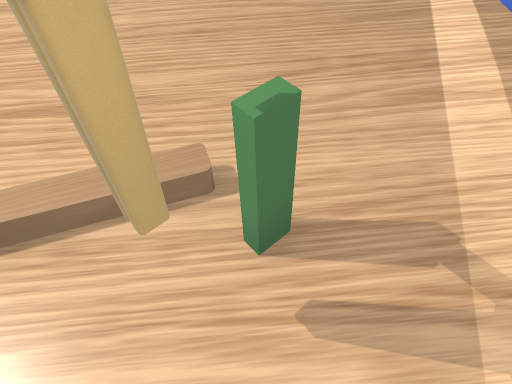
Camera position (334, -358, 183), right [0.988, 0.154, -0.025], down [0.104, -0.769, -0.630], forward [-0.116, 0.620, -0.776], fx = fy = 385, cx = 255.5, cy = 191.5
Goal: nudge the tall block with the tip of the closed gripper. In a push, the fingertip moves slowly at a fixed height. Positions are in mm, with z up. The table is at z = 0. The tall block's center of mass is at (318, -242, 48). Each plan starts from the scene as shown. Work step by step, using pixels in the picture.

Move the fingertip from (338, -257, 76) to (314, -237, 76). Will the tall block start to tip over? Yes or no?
Center of mass: (267, 180)
Path: (314, 164) to (259, 124)
The push is 76 mm up, and the edge of the base is 7 mm past the center of mass.
Tipping takes table friction over about 0.1, and most tables have more.
Answer: Yes

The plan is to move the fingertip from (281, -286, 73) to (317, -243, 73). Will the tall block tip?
Center of mass: (267, 180)
Path: (147, 217) to (265, 141)
The push is 73 mm up, and the edge of the base is 12 mm past the center of mass.
Tipping takes table friction over about 0.2, and most tables have more.
Answer: Yes.
